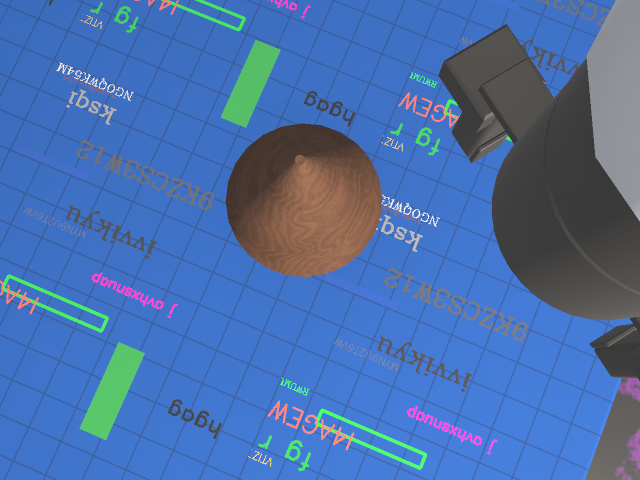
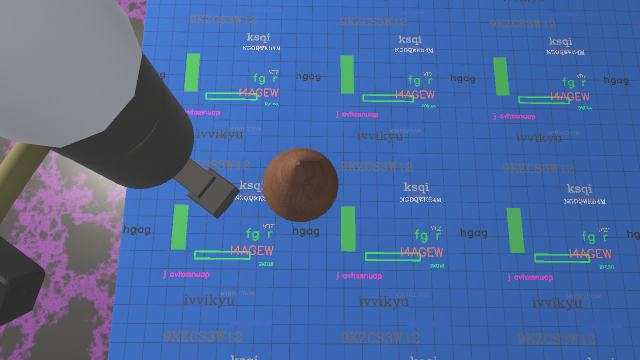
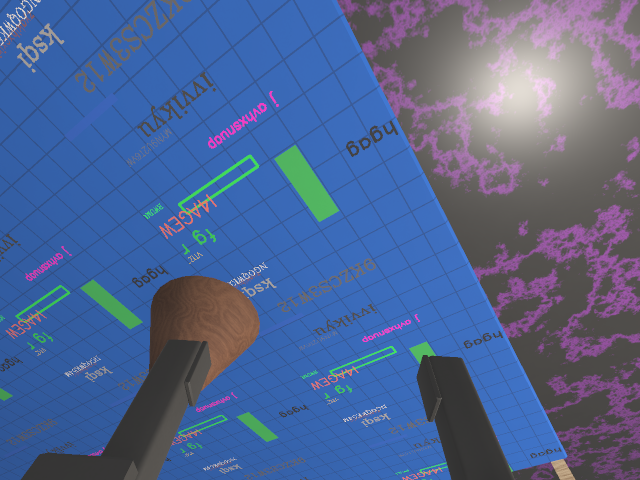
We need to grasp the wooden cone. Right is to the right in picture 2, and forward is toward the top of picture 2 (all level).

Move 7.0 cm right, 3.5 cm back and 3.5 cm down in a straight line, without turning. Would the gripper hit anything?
No.
